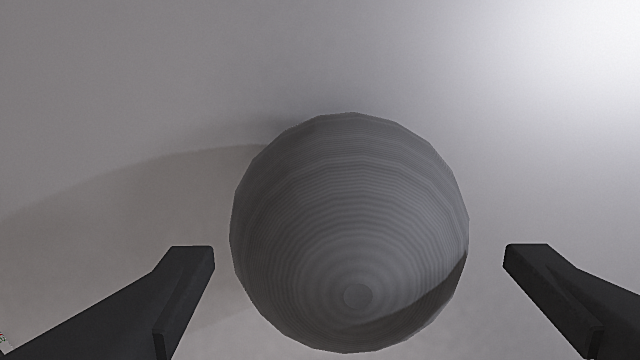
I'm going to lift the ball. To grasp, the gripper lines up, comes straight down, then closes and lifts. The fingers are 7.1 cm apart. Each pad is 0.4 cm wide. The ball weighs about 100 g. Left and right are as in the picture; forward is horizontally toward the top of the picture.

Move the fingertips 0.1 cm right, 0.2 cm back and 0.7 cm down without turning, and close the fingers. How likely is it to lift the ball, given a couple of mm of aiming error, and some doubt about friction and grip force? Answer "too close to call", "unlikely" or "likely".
too close to call
